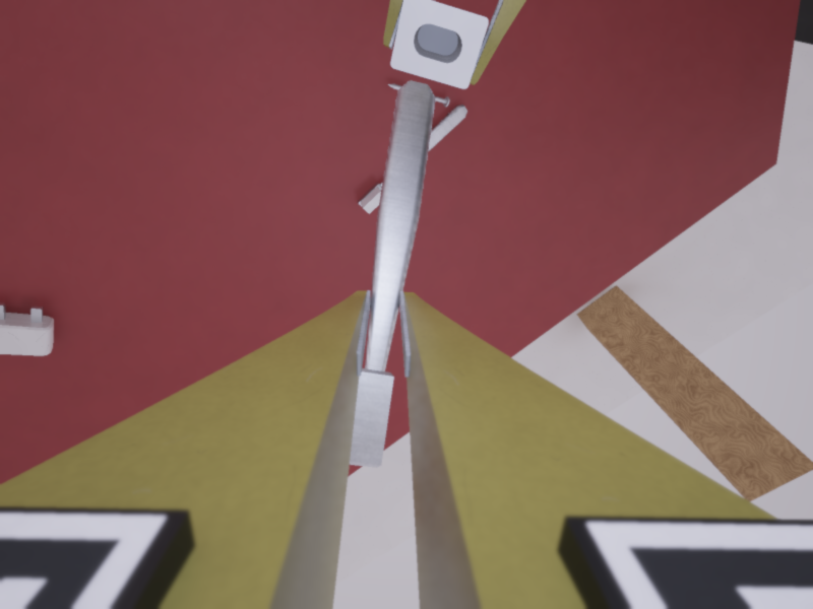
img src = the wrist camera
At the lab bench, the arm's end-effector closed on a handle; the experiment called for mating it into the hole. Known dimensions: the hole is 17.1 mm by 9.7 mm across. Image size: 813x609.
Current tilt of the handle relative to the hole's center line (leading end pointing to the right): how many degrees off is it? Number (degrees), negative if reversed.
4
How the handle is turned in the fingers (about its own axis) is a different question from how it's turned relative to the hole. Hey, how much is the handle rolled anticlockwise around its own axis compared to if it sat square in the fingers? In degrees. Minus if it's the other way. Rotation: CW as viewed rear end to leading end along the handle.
-6
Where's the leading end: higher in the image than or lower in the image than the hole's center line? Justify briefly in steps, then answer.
Leading end at [418, 86], hole at [437, 43]
Gap along the axis ≈ 15.9 mm
Pushed straight in, it lands at [419, 79]
Its miss has a component of 36.1 px toward the bottom of the picture
Scale that way ≈ 3.28 px/mm
Offset = 36.1 / 3.28 = 11.0 mm
Answer: lower
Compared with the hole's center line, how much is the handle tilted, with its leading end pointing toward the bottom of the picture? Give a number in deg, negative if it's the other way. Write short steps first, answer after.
Leading end at [418, 86]
50 mm back along its center line: [396, 227]
If it were straight, that would be at [409, 117]
The difference has a component of 124.9 px toward the bottom of the picture
At about 3.68 px/mm, that's 124.9 / 3.68 = 33.9 mm
Its rear end leans asin(33.9 / 50) = 43° that way, so its leading end points toward the top of the picture
Answer: -43
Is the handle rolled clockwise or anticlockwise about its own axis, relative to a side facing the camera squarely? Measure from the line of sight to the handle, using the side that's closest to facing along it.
clockwise
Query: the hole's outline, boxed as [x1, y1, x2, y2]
[413, 23, 462, 63]
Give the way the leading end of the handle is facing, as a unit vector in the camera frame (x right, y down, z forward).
[0.14, -0.97, 0.18]
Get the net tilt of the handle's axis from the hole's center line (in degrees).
43
